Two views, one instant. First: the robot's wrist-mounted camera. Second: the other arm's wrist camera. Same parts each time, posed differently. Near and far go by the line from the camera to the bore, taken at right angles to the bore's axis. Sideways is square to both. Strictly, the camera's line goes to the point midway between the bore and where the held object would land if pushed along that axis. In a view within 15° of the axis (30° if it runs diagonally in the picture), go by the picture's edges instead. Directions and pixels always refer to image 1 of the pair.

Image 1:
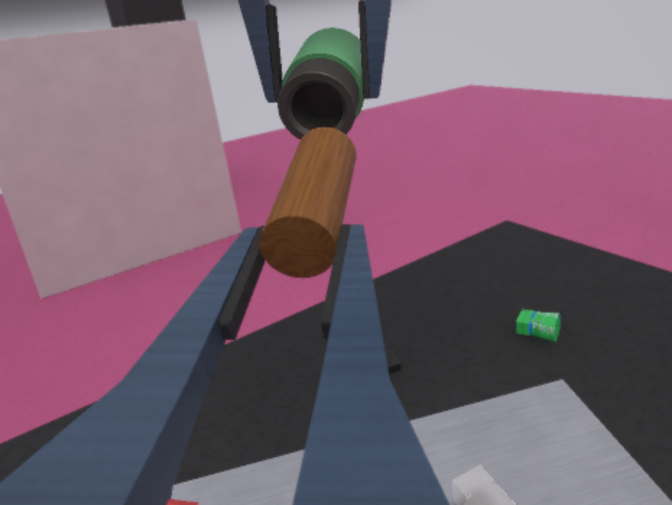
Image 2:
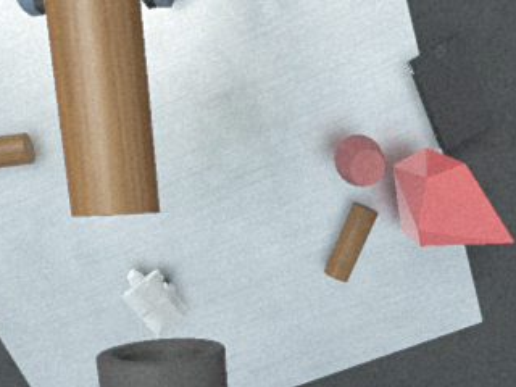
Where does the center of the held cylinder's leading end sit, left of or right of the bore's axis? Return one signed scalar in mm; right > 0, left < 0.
7
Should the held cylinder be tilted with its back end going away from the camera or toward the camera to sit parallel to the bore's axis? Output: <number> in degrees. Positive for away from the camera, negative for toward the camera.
0.0
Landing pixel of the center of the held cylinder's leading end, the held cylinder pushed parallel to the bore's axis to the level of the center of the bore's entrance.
(338, 117)
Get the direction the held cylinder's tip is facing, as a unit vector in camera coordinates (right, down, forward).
[0.04, -0.54, 0.84]
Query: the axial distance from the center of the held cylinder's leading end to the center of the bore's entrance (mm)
25 mm

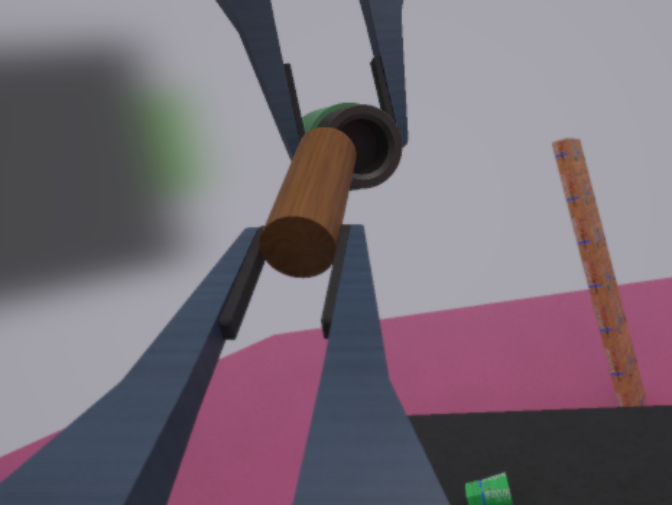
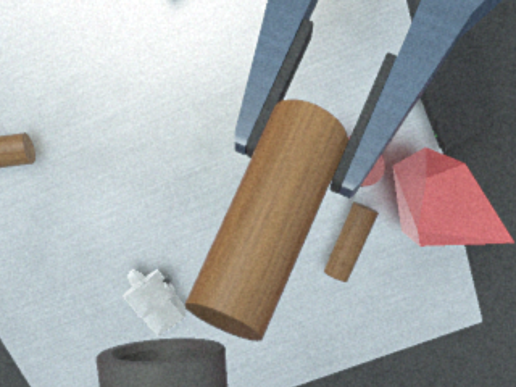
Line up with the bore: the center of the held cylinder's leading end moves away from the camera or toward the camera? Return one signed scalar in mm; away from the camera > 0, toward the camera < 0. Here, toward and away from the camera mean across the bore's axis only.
12
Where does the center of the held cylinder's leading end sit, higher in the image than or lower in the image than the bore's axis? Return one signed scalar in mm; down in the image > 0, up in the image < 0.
2
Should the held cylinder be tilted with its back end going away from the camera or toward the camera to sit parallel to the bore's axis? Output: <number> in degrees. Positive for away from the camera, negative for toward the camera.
23.0
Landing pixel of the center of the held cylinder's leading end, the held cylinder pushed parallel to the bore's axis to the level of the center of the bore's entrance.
(323, 153)
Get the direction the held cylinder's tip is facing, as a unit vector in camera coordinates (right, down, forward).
[0.04, -0.54, 0.84]
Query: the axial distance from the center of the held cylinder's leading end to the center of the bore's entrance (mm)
5 mm
